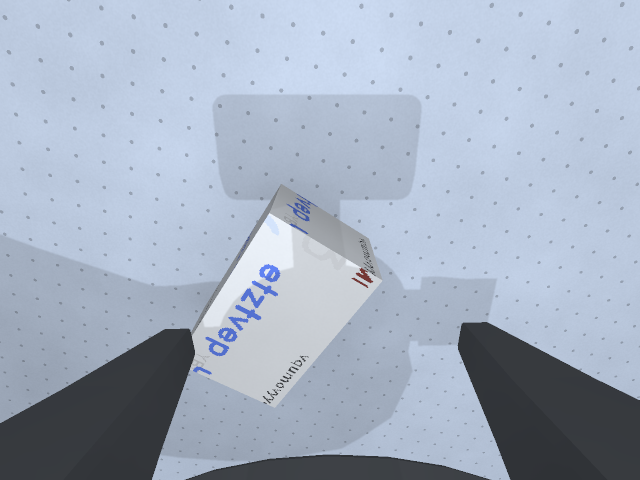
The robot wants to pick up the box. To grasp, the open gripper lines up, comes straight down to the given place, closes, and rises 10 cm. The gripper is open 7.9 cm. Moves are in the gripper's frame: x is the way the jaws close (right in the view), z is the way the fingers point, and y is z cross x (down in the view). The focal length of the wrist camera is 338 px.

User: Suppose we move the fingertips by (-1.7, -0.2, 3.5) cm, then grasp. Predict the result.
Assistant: It's held firmly, and lifts cleanly.

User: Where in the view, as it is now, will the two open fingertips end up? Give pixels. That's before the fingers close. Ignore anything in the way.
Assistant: (178, 276) and (381, 271)

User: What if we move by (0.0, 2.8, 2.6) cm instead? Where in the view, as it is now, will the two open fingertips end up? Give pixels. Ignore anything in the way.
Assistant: (227, 352) and (425, 348)

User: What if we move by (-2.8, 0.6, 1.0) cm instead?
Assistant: (120, 335) and (359, 330)

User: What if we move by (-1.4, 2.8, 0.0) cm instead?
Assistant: (166, 408) and (405, 404)
